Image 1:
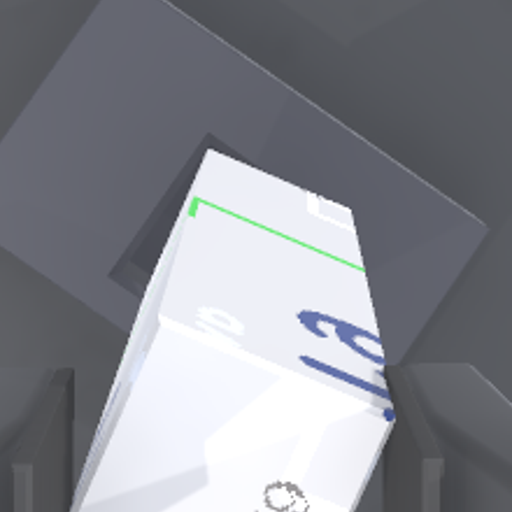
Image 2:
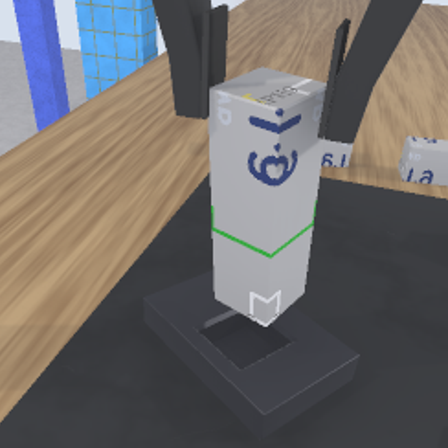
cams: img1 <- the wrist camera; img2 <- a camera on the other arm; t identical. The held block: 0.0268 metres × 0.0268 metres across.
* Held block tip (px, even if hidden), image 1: (248, 248)
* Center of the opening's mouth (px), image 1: (229, 253)
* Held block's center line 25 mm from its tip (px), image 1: (244, 295)
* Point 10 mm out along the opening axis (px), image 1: (229, 265)
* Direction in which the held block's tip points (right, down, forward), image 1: [-0.01, -0.06, 1.00]
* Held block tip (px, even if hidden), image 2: (259, 296)
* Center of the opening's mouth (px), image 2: (245, 333)
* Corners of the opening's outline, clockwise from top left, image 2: (198, 328), (249, 304), (292, 339), (241, 367)
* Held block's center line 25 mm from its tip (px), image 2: (262, 247)
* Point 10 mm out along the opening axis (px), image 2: (247, 316)
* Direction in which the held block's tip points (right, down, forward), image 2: [0.00, 0.72, 0.69]
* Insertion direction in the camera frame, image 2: [-0.06, 0.77, 0.64]
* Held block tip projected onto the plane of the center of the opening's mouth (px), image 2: (255, 328)
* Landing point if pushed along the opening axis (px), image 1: (247, 228)

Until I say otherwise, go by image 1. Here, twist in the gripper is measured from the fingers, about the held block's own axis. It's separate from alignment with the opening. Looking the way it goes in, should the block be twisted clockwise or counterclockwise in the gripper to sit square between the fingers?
It should be twisted counterclockwise in the gripper.

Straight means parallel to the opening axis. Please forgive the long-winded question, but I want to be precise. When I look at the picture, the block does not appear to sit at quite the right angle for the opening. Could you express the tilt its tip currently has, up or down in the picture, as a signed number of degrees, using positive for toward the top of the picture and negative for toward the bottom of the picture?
+5°

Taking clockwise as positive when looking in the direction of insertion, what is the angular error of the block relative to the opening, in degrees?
-12°

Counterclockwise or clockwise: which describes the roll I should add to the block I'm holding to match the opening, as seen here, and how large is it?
Clockwise, 12°.

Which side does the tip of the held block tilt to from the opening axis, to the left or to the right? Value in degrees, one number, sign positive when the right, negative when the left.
2

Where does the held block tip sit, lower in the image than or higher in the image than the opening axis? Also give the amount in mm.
Higher, 4.6 mm

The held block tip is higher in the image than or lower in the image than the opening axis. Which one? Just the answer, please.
Higher
